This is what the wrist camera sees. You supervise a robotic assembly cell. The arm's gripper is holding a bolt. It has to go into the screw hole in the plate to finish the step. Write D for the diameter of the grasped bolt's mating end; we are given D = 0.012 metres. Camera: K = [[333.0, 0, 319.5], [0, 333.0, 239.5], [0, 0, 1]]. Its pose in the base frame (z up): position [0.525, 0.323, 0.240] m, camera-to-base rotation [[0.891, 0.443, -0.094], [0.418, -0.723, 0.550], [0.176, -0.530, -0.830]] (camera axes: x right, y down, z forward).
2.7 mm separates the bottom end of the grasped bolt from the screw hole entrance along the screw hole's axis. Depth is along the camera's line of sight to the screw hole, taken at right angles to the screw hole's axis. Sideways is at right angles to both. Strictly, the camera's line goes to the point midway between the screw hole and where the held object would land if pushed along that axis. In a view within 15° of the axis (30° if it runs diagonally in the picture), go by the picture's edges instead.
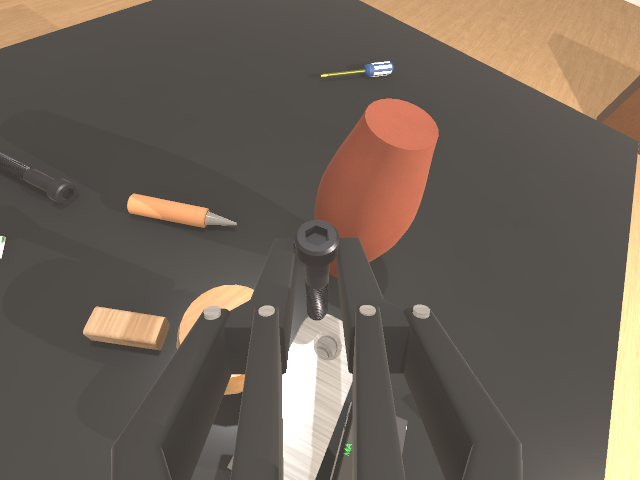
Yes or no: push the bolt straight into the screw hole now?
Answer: No. Tilt the bolt's top 11° right, pivoting on its tip. Shift the bolt 14.9 mm right and 12.9 mm towards the camera. Then slide it straight in.

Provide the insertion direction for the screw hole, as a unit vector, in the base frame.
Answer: [0.00, 0.00, -1.00]

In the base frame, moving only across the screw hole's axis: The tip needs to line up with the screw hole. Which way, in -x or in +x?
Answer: +x

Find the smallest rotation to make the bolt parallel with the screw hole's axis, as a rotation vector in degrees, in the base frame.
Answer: [0, 11, 0]

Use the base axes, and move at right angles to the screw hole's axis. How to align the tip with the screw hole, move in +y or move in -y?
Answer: -y
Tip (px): (317, 311)
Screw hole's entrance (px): (327, 345)
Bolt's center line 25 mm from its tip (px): (317, 291)
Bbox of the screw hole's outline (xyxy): [316, 334, 338, 356]
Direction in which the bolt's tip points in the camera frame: [0.00, 0.60, 0.80]
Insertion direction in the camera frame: [-0.18, 0.53, 0.83]
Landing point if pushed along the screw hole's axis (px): (316, 313)
